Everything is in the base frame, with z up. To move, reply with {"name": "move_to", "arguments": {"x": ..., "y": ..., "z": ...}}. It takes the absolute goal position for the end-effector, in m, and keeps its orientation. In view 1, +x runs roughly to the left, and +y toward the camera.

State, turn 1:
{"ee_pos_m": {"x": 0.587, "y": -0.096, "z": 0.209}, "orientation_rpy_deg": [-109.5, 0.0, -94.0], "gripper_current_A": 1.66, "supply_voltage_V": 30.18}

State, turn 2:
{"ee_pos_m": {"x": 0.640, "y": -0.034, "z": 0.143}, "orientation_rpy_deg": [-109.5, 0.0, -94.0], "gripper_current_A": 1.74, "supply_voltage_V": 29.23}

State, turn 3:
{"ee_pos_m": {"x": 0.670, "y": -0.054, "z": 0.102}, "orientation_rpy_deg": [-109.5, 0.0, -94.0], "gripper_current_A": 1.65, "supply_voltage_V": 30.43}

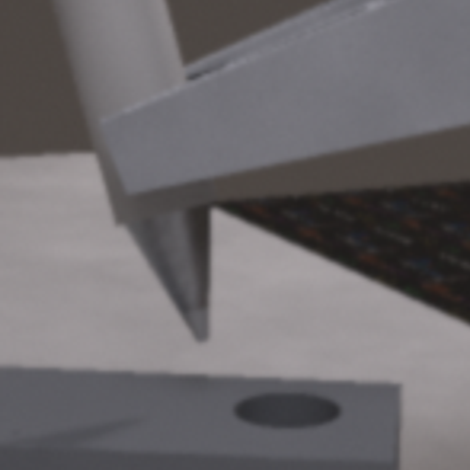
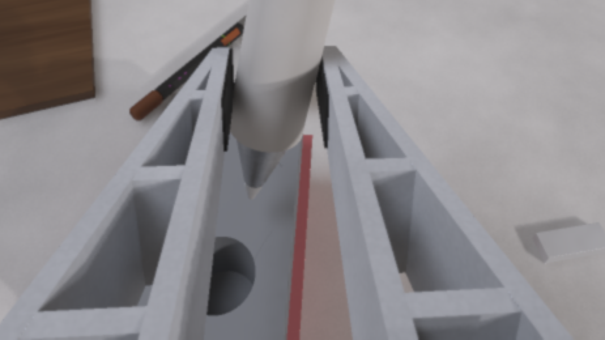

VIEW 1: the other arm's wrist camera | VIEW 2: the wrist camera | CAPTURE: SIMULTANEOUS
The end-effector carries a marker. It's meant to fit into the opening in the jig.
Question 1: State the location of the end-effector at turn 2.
{"x": 0.640, "y": -0.034, "z": 0.143}
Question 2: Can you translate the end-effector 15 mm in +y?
{"name": "move_to", "arguments": {"x": 0.670, "y": -0.039, "z": 0.102}}
